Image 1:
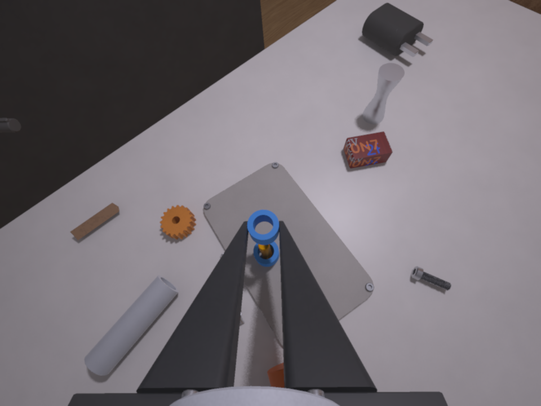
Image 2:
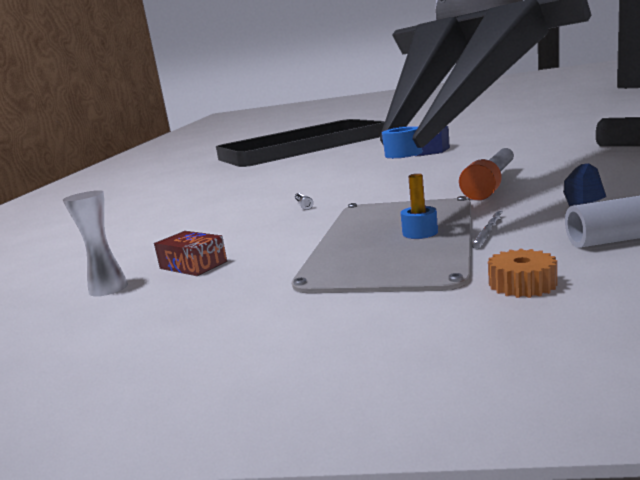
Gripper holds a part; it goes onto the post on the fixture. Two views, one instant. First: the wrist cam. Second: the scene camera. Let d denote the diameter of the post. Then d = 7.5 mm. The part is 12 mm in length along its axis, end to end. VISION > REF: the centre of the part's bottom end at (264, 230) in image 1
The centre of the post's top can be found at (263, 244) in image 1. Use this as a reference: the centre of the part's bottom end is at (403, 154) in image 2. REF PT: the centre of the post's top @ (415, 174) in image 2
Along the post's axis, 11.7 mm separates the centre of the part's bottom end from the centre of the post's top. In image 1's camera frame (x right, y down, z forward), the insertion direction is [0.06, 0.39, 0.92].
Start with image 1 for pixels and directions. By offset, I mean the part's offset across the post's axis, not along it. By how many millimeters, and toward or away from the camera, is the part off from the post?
5.5 mm away from the camera.

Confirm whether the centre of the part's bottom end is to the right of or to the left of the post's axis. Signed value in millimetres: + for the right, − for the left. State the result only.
3.2

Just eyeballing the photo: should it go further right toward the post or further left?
It should go further left.

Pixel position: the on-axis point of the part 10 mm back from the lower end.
(263, 225)

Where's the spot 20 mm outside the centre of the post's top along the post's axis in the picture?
(260, 236)

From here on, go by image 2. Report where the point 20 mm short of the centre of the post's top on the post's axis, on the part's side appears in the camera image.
(412, 135)

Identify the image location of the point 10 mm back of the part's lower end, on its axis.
(401, 134)

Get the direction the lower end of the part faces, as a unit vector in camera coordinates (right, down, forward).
[0.16, 0.94, 0.29]

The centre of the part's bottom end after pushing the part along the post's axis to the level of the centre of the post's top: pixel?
(405, 177)

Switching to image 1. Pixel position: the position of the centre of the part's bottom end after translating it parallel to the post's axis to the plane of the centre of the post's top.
(265, 235)
